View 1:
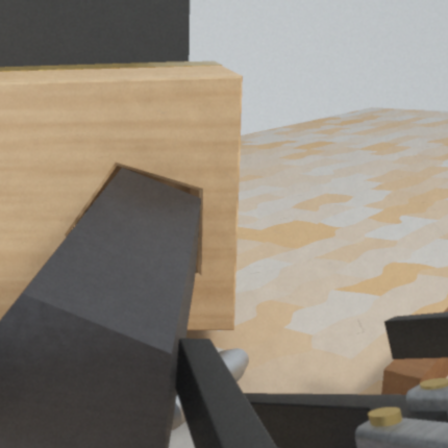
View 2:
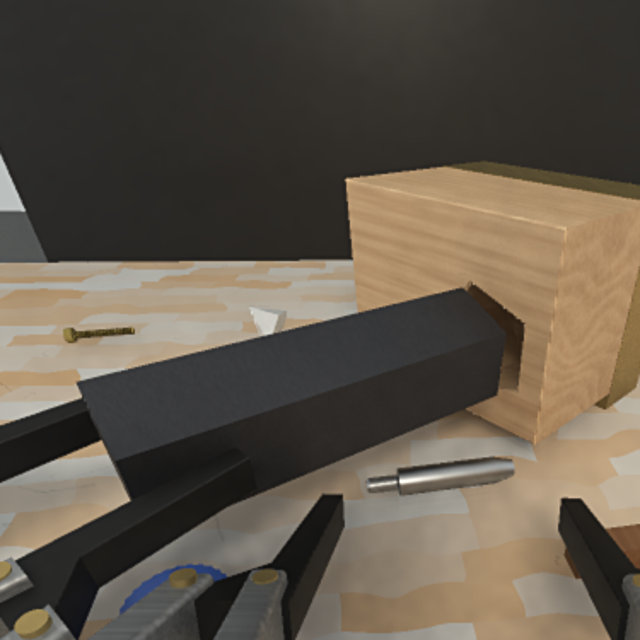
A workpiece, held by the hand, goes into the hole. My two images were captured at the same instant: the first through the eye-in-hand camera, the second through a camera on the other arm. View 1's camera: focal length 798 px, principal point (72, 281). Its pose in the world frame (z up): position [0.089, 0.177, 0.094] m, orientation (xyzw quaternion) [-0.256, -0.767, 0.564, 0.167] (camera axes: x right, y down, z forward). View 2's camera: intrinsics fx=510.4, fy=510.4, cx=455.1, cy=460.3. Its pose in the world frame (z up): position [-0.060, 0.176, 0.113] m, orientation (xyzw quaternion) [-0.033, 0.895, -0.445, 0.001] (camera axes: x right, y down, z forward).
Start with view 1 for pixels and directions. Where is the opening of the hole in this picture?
(140, 233)
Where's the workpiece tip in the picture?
(140, 235)
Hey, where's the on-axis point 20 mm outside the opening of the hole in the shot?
(140, 252)
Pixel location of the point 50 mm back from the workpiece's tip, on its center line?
(117, 287)
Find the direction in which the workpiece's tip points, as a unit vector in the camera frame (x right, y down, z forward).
[0.19, -0.30, 0.94]
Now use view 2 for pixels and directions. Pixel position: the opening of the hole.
(481, 344)
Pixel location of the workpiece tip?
(469, 346)
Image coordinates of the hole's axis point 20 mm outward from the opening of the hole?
(444, 360)
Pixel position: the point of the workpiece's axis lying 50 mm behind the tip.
(349, 385)
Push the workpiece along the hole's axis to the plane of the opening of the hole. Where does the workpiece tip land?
(481, 341)
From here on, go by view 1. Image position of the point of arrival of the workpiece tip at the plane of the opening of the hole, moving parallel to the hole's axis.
(140, 229)
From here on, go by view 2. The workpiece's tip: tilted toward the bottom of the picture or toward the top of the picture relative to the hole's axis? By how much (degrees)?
down, 4°
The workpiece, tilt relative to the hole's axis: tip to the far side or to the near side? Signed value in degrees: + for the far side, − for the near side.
-5
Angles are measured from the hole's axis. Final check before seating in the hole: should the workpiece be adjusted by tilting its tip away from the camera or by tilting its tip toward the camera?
It should be adjusted by tilting its tip 5° away from the camera.
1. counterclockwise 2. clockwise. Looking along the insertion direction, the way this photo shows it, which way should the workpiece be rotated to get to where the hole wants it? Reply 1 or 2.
1
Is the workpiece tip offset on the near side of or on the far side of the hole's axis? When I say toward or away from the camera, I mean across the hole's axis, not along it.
near side
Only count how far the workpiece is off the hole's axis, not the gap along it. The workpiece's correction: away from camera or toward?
Away from the camera.
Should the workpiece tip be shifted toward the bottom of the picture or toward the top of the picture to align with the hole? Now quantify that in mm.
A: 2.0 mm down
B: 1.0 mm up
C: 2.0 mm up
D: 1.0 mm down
D
